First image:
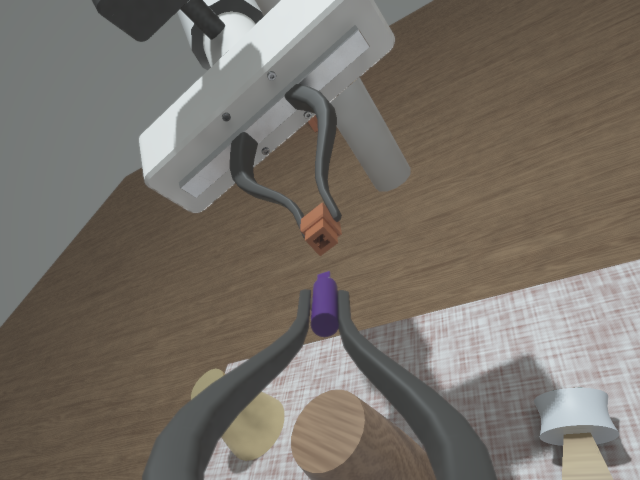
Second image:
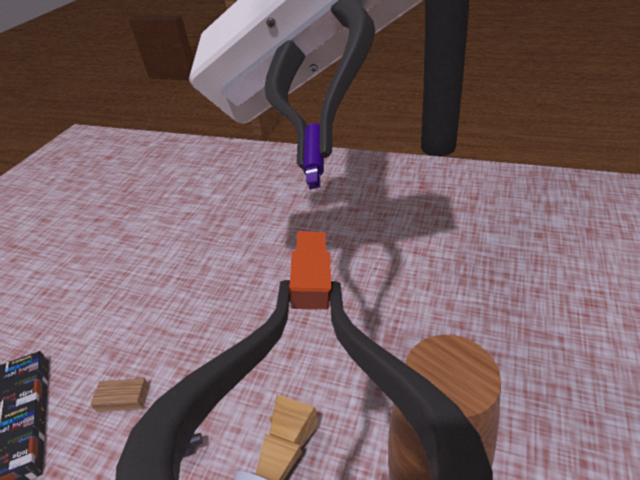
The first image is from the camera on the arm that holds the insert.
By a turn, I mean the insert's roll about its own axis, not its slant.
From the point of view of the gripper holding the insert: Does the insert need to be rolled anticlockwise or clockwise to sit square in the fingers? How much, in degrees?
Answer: Clockwise, 21°
